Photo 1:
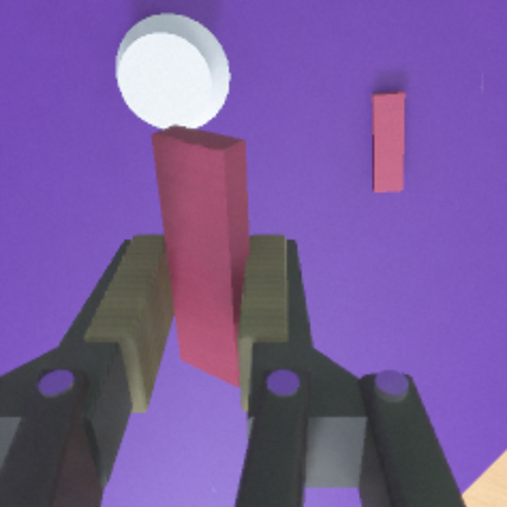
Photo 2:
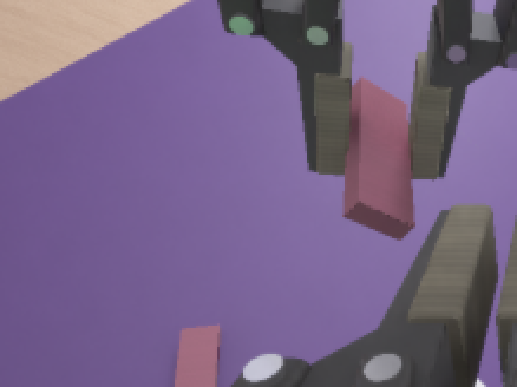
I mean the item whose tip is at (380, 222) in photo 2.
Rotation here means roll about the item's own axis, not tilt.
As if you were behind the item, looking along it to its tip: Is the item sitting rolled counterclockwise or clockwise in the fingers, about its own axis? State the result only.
counterclockwise

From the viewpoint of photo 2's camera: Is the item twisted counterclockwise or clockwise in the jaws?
clockwise

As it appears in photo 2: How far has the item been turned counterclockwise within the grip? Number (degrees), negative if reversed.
-31.6

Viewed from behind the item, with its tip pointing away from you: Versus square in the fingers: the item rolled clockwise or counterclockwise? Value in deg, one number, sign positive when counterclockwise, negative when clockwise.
+31.6
